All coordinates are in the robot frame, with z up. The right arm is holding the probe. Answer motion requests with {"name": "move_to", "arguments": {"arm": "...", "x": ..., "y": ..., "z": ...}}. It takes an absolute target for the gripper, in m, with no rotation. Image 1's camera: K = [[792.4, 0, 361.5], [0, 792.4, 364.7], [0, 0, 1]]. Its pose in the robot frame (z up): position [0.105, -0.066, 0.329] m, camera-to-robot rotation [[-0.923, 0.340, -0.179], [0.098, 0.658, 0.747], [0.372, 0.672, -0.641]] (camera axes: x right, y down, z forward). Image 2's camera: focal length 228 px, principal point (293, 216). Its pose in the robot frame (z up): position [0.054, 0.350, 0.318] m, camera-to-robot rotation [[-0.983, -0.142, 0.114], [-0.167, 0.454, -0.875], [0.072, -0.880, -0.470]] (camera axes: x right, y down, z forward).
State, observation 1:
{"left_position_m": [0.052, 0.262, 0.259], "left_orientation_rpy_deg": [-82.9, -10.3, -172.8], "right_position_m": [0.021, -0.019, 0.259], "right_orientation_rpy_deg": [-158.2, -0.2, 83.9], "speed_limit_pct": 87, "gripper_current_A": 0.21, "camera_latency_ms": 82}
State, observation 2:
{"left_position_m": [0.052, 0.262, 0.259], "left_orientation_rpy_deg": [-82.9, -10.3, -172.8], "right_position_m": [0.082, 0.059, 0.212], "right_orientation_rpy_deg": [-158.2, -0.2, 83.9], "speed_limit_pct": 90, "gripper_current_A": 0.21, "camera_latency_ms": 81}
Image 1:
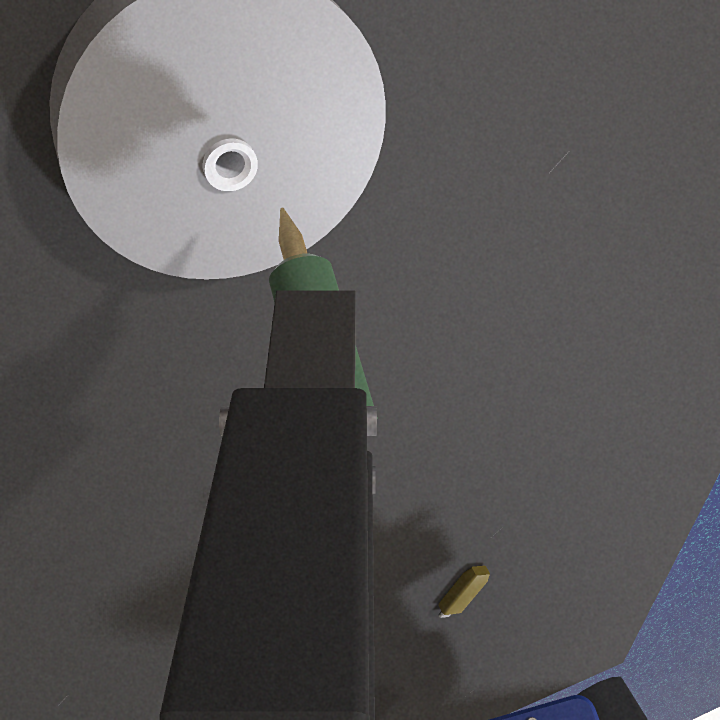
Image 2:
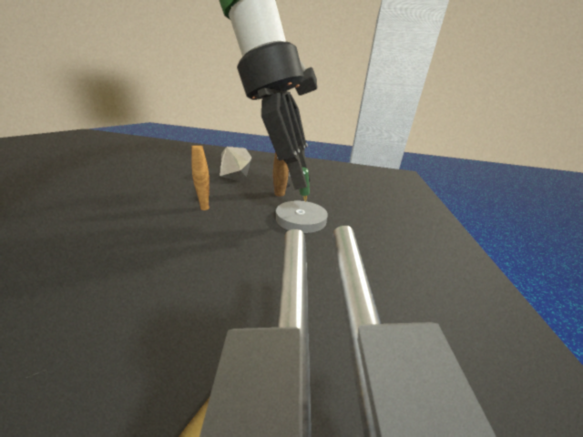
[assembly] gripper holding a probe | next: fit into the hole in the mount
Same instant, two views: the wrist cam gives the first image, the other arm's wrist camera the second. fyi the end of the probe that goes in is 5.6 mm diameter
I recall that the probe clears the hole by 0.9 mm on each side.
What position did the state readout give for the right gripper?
[0.082, 0.059, 0.212]
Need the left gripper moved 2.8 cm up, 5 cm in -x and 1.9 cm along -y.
{"name": "move_to", "arguments": {"arm": "left", "x": 0.002, "y": 0.243, "z": 0.287}}
